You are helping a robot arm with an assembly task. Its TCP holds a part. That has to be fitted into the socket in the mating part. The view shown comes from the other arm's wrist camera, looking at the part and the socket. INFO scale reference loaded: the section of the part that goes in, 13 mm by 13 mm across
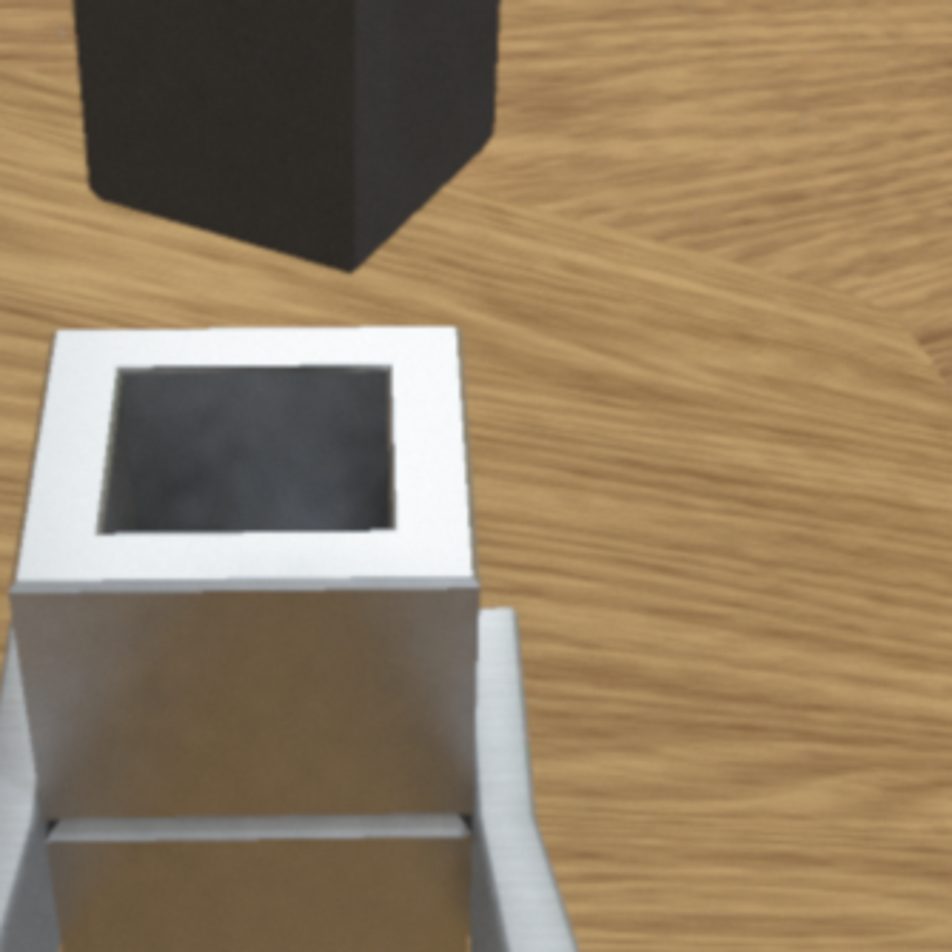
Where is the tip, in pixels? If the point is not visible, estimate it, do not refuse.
[295, 174]

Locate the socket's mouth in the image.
[250, 445]

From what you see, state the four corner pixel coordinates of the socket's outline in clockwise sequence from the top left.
[121, 368], [387, 366], [392, 528], [101, 531]

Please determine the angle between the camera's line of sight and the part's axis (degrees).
61 degrees

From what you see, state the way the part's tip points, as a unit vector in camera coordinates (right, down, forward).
[-0.02, 0.73, 0.68]

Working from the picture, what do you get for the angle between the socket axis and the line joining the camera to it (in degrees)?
55 degrees

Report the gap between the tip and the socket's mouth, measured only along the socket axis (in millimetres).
14.4 mm

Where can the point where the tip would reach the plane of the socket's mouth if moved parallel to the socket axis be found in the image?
[305, 445]

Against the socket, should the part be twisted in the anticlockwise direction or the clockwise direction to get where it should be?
anticlockwise

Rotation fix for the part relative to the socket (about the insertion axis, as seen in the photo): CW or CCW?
CCW

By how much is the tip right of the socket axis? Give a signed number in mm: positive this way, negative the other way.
+2.6

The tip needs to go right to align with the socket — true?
no

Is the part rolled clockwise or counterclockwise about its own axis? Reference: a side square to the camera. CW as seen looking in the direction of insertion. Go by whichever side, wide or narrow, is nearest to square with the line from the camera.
clockwise

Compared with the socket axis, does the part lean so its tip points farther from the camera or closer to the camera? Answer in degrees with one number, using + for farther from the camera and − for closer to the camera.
0
